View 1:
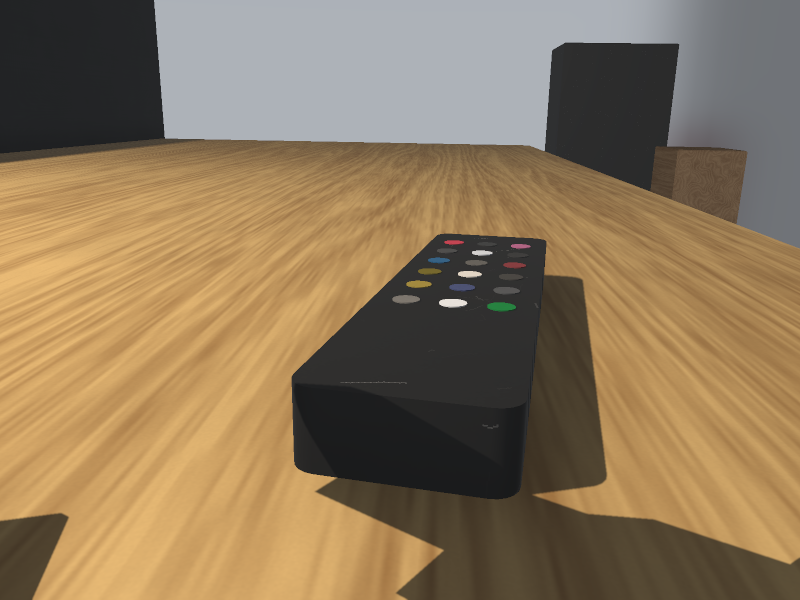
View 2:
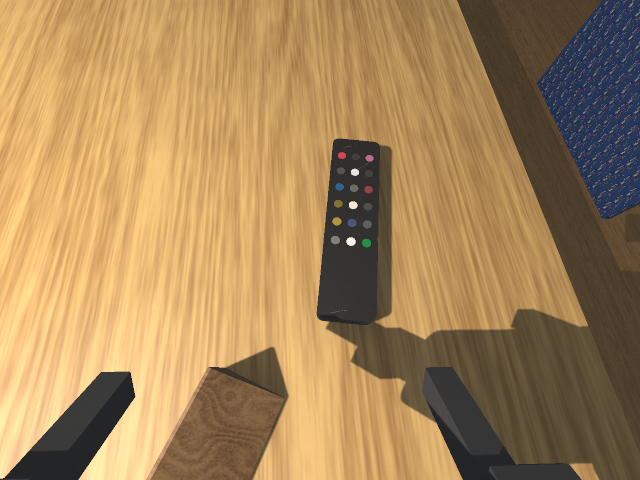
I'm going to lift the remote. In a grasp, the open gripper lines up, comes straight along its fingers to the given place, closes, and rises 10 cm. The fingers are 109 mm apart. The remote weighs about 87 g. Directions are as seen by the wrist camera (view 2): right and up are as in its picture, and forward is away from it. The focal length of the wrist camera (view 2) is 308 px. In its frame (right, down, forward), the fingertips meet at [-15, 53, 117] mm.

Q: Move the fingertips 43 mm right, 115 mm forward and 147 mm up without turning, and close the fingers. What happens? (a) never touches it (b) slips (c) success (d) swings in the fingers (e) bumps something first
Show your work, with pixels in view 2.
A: Open fingertips: [284, 114] and [428, 116]
Their height above the table: 58 mm
Way in: clear.
Between the pads: nothing. They close 58 mm to the side of it.
Answer: a
